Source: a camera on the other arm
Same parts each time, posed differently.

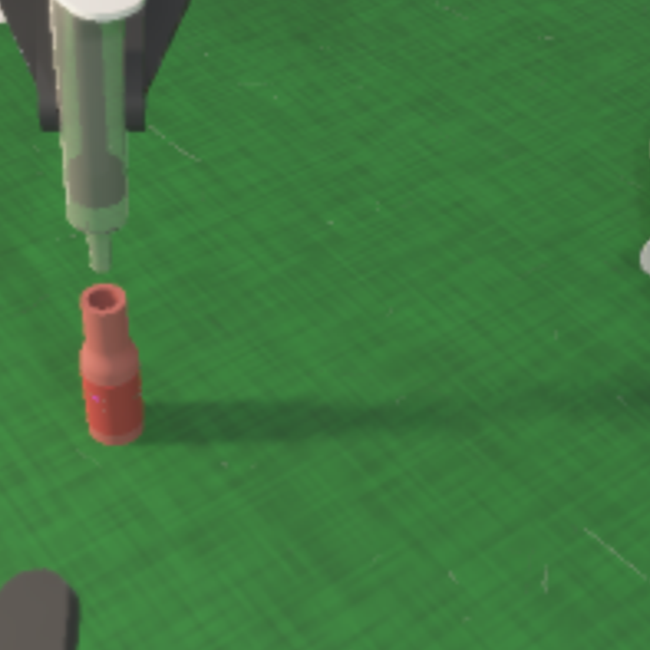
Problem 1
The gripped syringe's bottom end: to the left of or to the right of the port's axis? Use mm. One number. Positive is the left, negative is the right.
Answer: 0

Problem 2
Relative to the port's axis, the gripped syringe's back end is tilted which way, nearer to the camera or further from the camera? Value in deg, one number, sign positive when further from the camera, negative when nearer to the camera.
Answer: -1

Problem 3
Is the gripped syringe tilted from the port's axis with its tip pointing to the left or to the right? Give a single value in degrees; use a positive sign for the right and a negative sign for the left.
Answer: -2

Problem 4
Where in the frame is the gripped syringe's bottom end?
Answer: [101, 265]

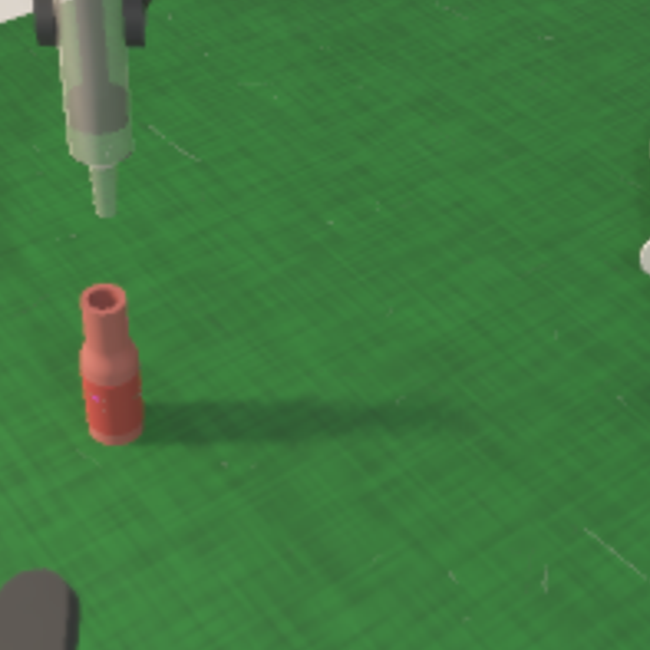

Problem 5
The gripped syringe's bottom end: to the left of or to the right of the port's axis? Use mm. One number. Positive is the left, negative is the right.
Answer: -3

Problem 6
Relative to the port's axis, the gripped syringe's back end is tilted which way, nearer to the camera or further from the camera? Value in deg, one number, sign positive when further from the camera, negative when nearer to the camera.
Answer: +9

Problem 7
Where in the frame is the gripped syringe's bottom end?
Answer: [106, 212]

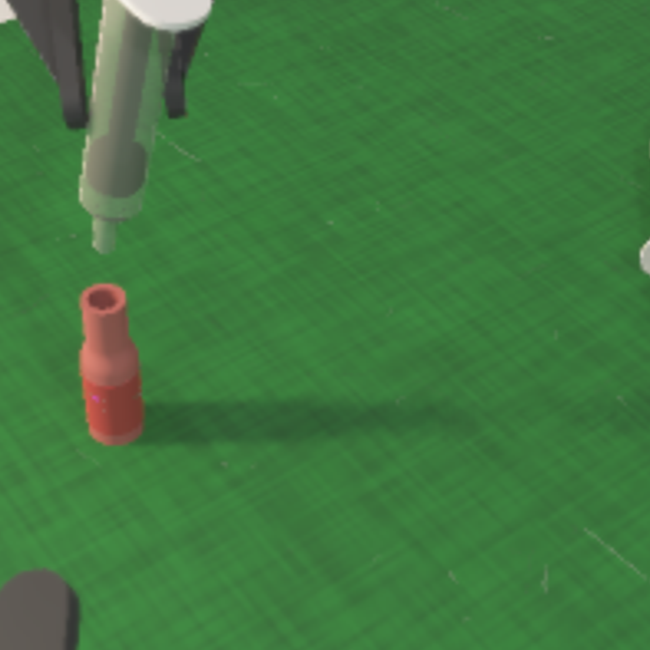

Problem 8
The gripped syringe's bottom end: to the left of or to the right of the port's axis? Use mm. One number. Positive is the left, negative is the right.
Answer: -1

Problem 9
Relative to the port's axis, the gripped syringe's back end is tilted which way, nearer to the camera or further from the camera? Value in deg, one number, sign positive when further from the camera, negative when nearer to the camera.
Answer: -9

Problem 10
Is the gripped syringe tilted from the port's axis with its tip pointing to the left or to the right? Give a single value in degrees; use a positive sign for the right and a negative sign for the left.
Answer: -10

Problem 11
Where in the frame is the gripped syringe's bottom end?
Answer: [103, 245]

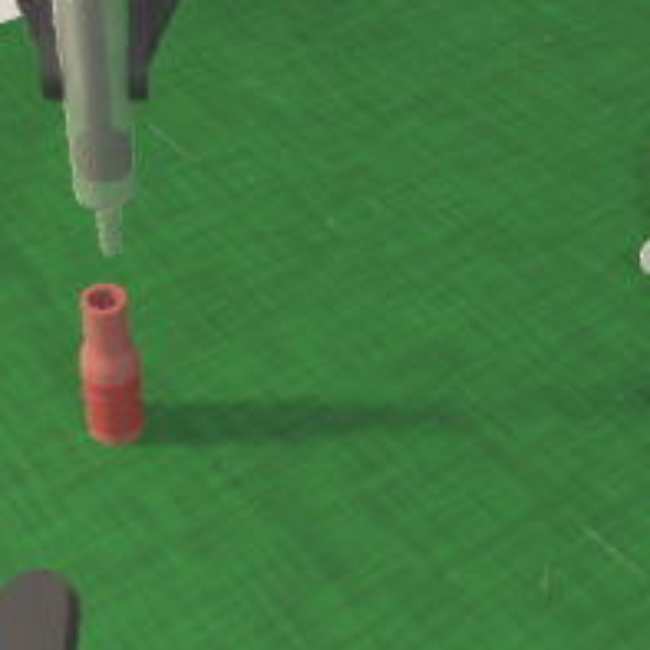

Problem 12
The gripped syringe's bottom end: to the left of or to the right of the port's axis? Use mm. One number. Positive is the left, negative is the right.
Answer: -3

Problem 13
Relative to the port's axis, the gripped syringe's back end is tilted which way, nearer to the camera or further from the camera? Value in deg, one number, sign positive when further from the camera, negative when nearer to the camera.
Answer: +5

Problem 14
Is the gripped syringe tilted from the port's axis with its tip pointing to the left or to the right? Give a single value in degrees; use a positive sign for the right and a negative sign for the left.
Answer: 0

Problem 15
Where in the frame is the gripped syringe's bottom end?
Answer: [112, 250]

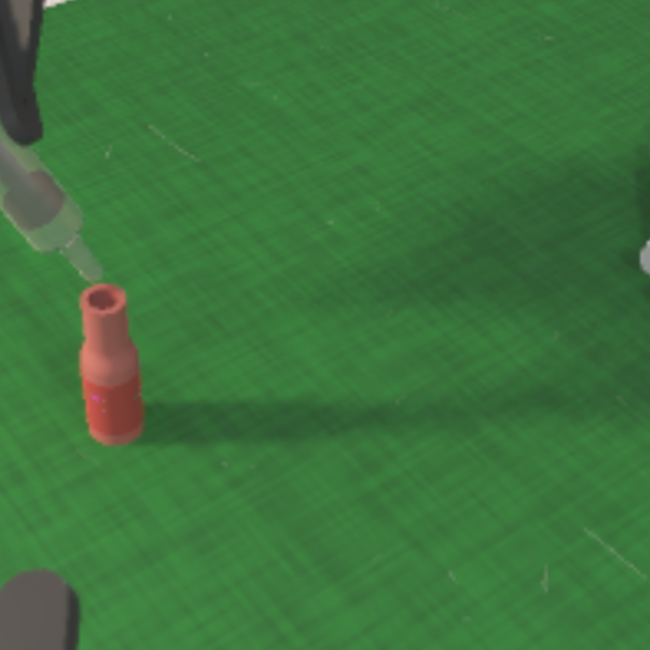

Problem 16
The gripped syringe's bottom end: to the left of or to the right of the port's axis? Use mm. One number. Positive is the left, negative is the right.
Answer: +1

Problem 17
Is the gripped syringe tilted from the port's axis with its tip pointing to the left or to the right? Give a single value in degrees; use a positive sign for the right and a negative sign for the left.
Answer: +28

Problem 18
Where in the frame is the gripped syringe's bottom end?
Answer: [95, 275]

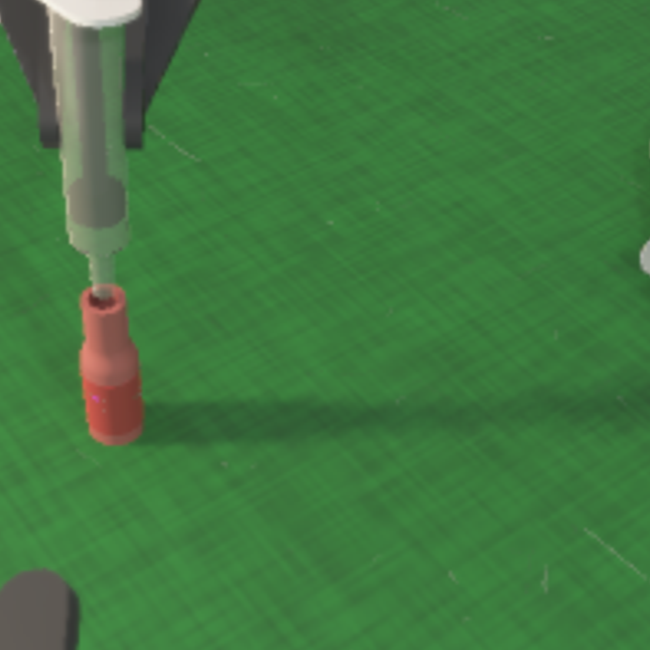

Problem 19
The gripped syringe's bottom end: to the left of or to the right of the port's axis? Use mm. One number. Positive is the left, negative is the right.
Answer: 0

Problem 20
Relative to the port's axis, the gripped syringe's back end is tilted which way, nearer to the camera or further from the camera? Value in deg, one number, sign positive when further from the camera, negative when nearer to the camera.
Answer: +6

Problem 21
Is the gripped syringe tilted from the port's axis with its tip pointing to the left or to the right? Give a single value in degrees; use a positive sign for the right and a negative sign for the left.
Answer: -2

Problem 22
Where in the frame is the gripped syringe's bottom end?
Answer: [103, 292]

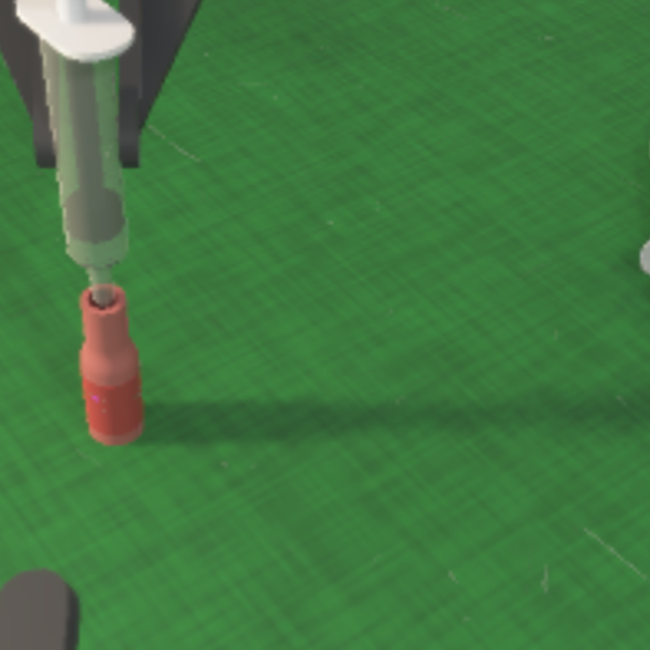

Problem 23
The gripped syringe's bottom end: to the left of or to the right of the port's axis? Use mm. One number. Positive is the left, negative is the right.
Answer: 0

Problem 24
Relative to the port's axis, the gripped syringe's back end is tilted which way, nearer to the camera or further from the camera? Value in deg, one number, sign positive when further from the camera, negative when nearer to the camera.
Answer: 0

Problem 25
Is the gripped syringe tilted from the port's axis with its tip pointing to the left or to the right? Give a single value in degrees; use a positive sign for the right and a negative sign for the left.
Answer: 0

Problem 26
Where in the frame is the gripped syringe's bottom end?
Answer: [103, 298]

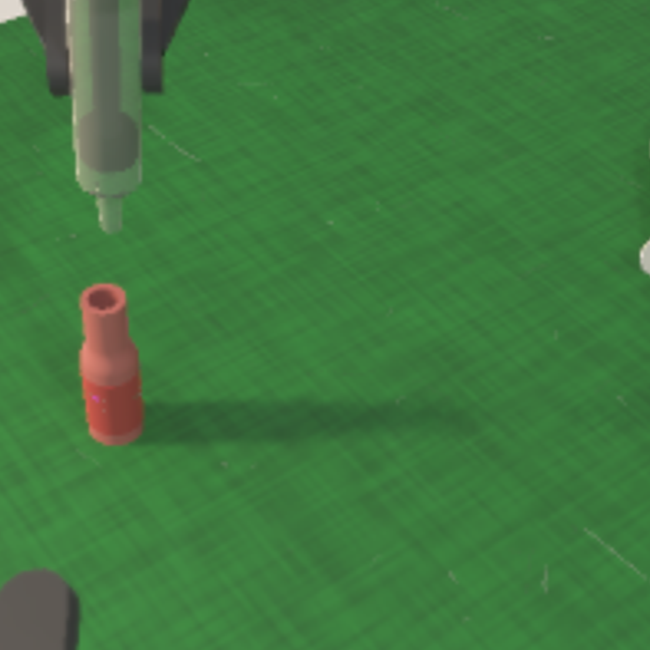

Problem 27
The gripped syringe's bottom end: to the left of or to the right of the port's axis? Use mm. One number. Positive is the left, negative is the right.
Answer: -3

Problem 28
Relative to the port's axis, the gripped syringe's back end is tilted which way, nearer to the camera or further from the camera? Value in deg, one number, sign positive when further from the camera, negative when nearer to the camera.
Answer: -7

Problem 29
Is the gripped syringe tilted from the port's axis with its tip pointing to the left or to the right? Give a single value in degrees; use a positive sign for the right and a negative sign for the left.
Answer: -2

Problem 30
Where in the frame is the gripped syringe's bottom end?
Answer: [111, 225]
